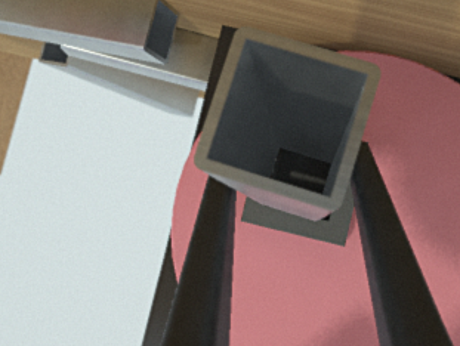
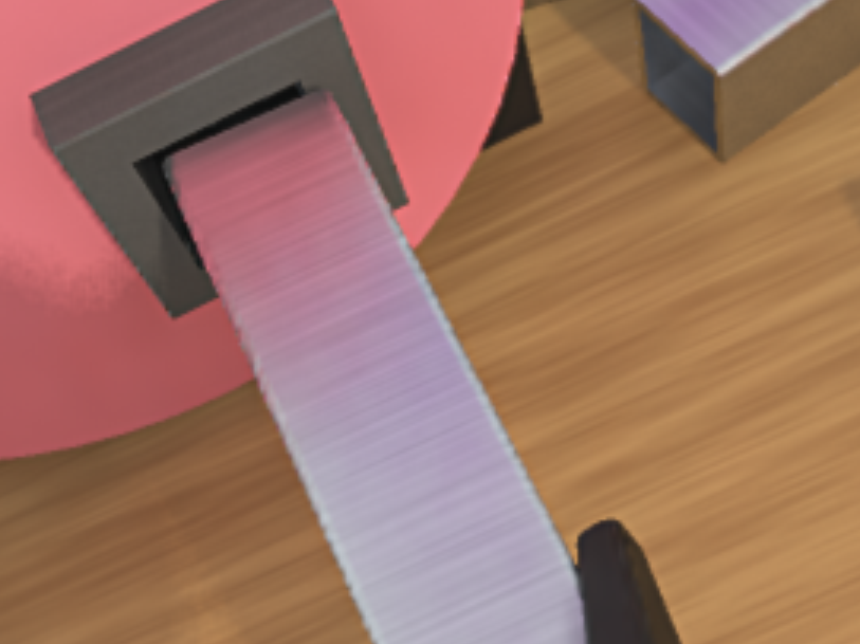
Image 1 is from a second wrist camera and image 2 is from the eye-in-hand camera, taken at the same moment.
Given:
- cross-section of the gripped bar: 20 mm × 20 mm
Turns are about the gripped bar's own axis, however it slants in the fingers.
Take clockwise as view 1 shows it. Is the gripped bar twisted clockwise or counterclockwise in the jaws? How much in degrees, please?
22 degrees clockwise

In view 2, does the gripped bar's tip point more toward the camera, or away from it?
away

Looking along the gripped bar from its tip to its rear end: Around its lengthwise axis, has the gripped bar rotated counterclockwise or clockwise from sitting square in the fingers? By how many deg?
22 degrees counterclockwise

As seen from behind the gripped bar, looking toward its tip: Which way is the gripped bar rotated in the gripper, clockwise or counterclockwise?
clockwise

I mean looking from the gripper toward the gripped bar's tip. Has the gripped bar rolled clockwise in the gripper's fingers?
yes
